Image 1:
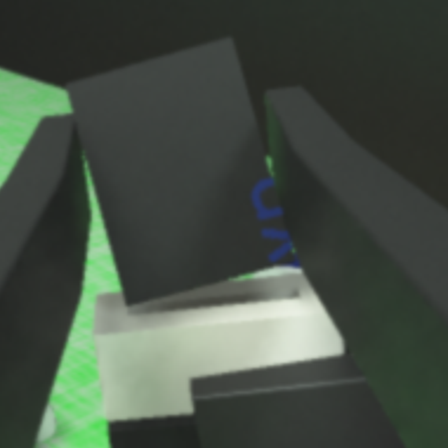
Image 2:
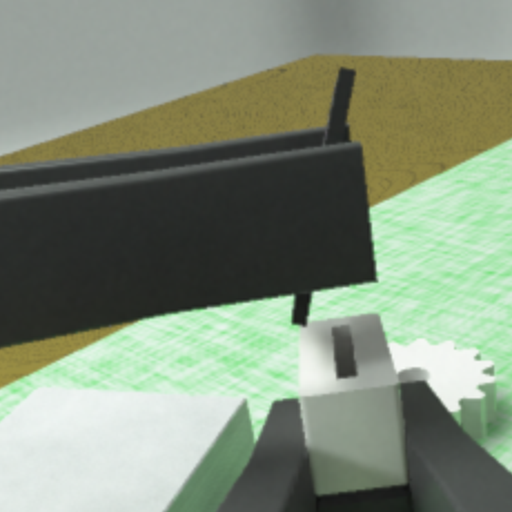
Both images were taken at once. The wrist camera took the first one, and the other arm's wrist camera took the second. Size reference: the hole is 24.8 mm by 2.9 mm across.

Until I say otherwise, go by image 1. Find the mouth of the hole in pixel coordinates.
(212, 302)
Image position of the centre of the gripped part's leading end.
(210, 283)
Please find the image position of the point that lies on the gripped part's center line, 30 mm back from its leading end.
(151, 74)
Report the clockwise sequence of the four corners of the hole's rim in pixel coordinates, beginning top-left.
(127, 305), (297, 288), (300, 298), (127, 315)
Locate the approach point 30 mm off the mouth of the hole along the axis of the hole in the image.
(190, 103)
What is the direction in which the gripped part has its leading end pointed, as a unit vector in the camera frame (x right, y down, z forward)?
[0.27, 0.96, -0.06]
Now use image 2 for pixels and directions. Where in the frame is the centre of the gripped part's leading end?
(298, 316)
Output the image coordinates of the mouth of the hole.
(343, 349)
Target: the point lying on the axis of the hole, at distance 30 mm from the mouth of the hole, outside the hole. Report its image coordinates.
(314, 133)
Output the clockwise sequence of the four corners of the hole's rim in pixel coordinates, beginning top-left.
(331, 326), (349, 324), (358, 376), (336, 379)
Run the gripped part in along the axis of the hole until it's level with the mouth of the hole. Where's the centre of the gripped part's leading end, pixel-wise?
(304, 354)
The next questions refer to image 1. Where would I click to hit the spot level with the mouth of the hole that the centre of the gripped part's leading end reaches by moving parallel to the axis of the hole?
(214, 321)
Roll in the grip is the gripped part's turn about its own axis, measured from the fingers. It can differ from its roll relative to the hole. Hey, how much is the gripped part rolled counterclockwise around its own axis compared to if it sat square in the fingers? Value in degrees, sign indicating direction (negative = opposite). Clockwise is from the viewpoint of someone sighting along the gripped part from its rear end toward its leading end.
-2
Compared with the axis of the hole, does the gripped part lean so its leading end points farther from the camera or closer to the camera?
Closer
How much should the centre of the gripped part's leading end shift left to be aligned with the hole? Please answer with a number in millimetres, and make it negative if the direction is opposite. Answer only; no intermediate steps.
0.0
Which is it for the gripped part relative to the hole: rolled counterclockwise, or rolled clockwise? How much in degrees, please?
0 deg
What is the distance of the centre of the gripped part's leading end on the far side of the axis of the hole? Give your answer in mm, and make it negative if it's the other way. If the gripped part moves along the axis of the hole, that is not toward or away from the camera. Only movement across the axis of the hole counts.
-5.6
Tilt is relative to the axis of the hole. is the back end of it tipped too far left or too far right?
left
